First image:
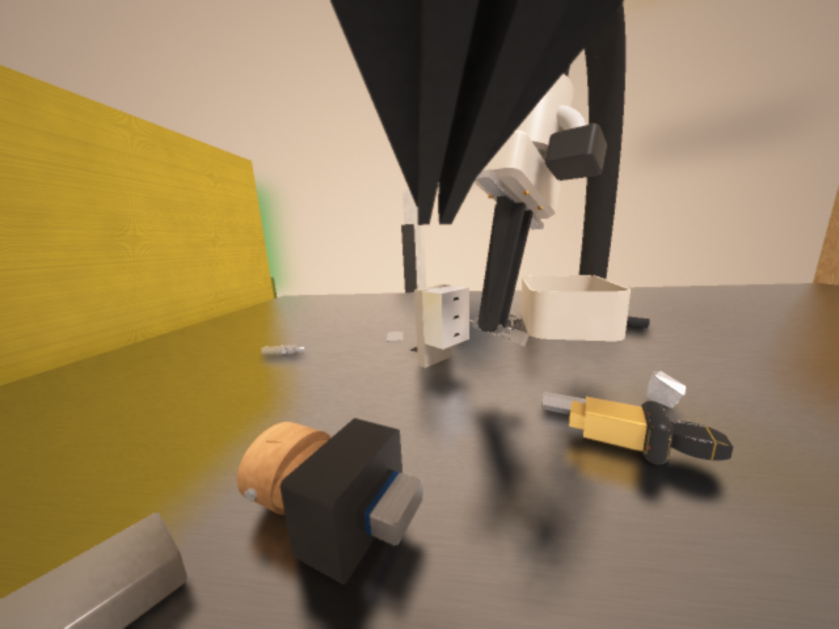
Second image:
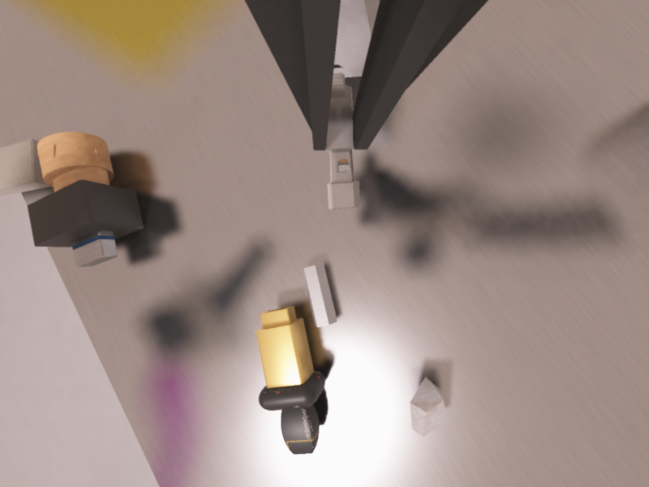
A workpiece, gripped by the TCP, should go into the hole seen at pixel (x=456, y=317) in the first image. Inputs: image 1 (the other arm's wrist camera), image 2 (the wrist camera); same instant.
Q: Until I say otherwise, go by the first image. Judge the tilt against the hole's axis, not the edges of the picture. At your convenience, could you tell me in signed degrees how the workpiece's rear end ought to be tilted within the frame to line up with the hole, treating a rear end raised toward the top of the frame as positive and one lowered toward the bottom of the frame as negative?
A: +7°
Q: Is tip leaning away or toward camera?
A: toward
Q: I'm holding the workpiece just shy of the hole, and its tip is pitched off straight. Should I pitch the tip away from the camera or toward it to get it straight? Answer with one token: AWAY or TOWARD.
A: AWAY
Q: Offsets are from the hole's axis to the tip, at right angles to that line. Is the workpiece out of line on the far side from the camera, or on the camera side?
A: On the far side from the camera, 7 mm.
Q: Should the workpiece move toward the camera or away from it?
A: toward
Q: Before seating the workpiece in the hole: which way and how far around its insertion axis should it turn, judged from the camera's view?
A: counterclockwise 24°
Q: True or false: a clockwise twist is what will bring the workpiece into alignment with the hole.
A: False
